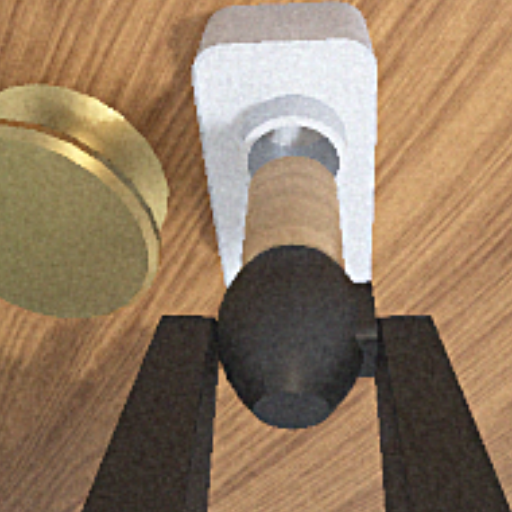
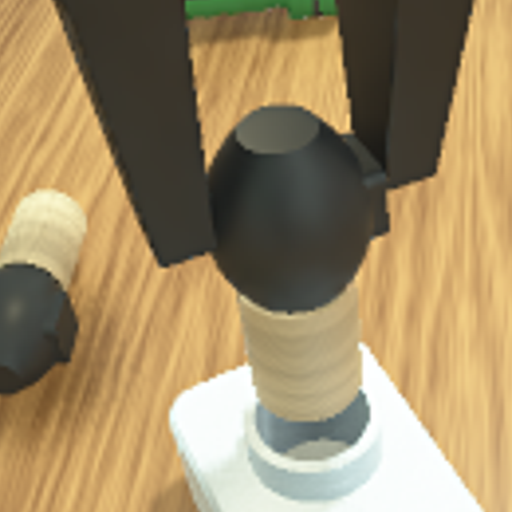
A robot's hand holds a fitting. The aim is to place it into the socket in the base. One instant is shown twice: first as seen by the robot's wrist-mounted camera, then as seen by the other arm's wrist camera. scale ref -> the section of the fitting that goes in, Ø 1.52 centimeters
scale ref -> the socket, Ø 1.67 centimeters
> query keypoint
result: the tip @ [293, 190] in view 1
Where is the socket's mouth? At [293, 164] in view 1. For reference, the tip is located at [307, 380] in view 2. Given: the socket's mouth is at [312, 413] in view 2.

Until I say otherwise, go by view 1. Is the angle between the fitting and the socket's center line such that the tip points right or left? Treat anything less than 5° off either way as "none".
none
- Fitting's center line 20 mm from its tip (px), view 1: [292, 274]
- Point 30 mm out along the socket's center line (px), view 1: [292, 287]
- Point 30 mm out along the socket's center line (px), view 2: [293, 263]
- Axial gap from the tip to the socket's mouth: 7.6 mm
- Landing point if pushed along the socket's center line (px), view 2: [312, 413]
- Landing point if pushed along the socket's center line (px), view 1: [293, 164]
